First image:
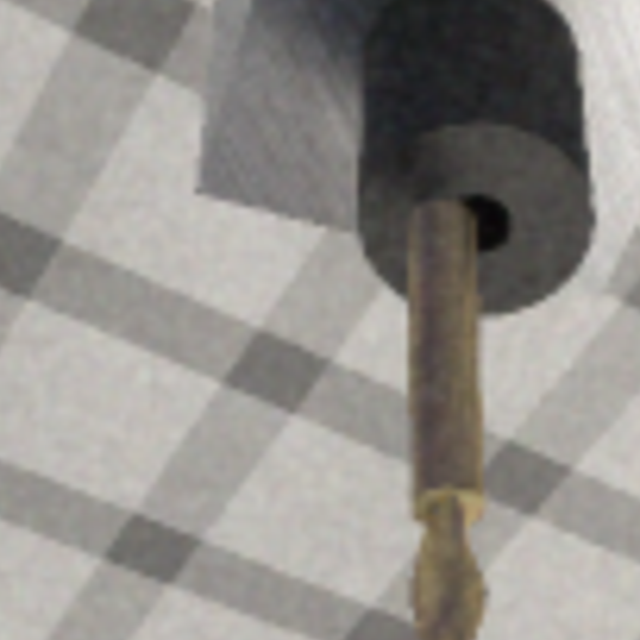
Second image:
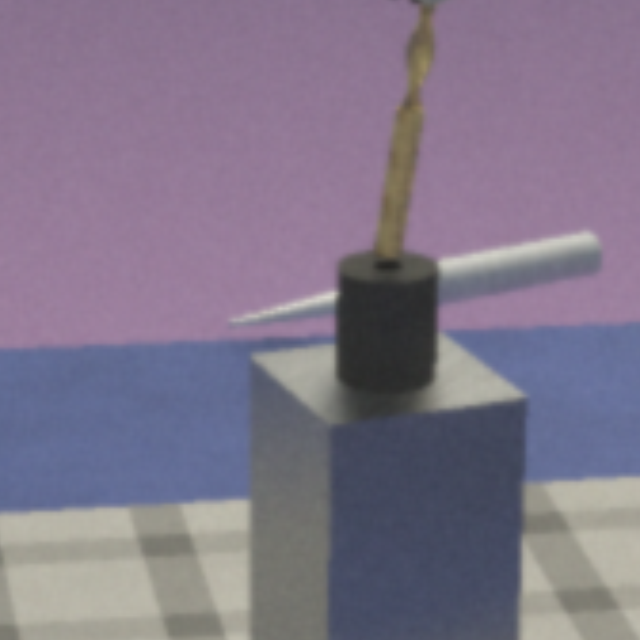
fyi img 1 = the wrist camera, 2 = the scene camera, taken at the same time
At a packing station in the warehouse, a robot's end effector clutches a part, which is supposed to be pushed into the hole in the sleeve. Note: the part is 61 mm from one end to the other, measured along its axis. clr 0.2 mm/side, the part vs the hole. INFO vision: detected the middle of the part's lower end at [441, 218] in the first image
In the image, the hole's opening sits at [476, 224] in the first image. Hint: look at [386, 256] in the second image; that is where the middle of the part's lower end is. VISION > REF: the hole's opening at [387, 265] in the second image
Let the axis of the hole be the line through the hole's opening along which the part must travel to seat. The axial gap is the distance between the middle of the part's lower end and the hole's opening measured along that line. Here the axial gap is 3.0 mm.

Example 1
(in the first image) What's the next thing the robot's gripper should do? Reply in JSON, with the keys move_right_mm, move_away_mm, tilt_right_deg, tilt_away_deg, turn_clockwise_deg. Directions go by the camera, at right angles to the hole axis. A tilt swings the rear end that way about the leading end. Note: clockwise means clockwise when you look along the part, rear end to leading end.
{"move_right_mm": 2.7, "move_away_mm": 2.9, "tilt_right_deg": 0, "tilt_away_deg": -11, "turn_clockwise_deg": 0}
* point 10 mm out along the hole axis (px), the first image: [479, 306]
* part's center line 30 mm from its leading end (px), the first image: [448, 547]
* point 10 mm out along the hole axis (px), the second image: [388, 213]
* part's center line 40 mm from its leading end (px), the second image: [422, 37]
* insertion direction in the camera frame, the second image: [-0.01, 0.94, 0.33]
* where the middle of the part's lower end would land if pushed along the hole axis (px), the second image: [386, 272]
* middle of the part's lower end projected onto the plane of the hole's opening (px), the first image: [440, 194]
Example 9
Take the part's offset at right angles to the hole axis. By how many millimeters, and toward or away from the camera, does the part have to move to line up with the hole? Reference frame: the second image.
4 mm away from the camera.
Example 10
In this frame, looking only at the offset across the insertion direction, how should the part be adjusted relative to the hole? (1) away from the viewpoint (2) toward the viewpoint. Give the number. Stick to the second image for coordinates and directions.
1
